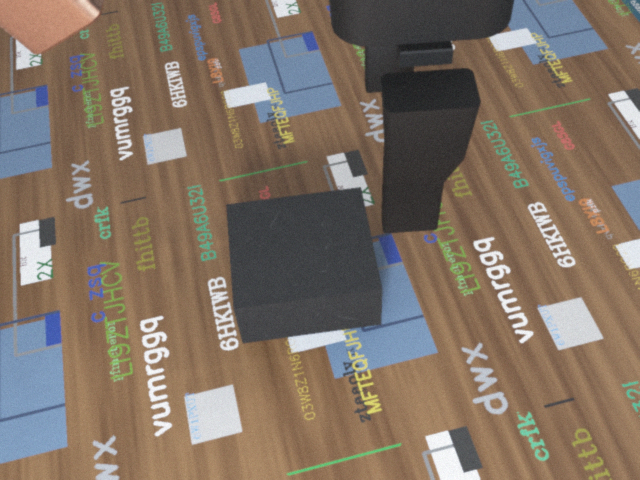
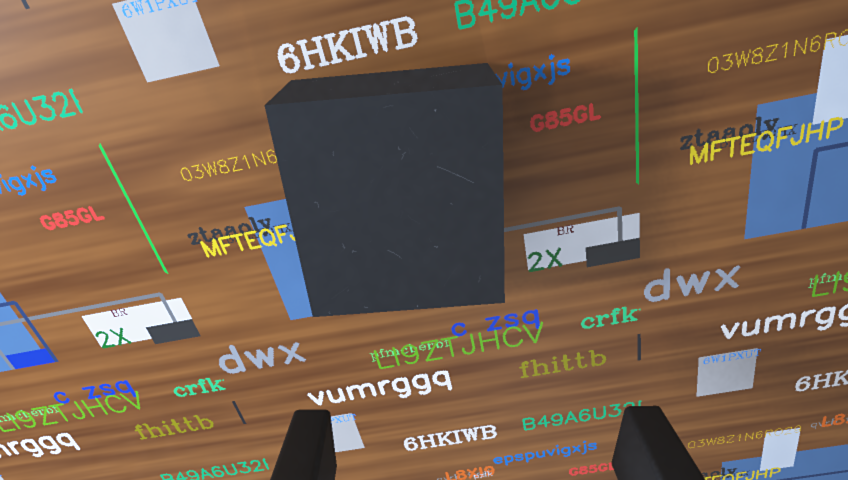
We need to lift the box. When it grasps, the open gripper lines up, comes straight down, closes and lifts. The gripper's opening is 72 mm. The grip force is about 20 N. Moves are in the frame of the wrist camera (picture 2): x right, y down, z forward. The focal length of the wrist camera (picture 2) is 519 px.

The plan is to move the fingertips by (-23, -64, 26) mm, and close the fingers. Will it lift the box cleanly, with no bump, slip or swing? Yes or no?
Yes

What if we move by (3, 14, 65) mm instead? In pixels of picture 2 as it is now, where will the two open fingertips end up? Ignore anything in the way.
(370, 411) and (560, 409)

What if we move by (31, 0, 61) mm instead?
(447, 377) and (640, 375)

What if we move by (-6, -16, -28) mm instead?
(277, 413) and (638, 409)

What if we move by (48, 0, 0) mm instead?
(523, 439) and (806, 436)

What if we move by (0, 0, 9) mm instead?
(339, 427) and (605, 424)
